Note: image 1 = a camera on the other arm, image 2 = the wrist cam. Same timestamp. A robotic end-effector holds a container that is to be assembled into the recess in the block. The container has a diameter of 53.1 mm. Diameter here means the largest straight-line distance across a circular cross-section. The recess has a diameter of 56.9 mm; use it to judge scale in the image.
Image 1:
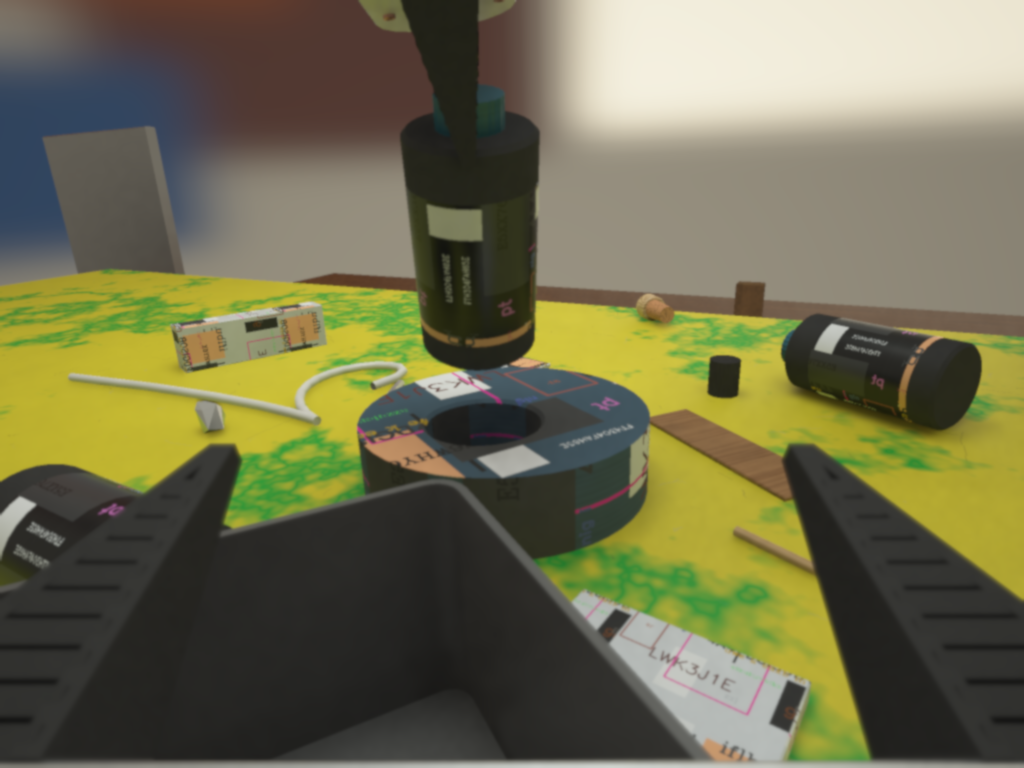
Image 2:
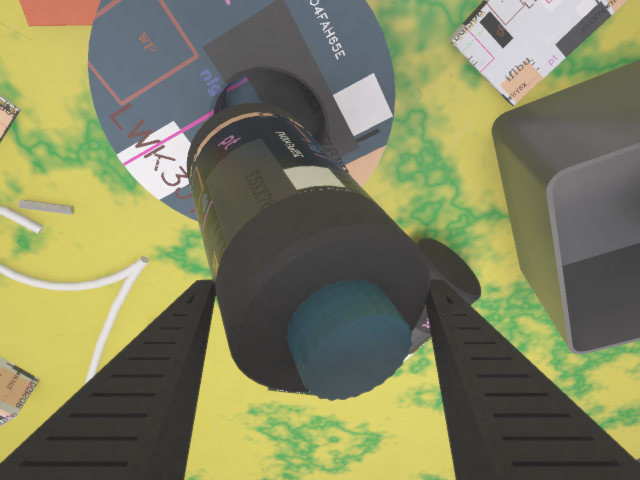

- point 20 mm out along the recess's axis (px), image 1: [481, 381]
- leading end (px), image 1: [479, 339]
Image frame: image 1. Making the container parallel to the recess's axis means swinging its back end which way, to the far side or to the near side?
far side
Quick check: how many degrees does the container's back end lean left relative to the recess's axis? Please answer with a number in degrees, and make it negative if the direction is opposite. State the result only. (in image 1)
0
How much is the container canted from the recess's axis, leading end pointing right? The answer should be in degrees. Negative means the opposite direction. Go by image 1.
0
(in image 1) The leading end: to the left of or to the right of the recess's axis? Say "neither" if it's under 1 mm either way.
neither
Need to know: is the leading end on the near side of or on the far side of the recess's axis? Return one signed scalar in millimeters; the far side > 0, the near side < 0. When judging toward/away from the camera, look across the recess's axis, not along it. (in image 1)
+3.5
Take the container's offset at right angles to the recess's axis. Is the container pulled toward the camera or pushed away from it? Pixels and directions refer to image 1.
pushed
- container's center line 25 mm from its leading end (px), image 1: [477, 293]
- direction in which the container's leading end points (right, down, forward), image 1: [0.00, 0.77, 0.63]
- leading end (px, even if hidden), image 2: [251, 164]
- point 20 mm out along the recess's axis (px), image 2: [264, 145]
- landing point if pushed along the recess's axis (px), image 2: [262, 130]
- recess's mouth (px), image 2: [269, 130]
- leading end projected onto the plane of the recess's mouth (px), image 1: [483, 417]
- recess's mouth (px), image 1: [483, 420]
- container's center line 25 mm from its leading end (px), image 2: [265, 191]
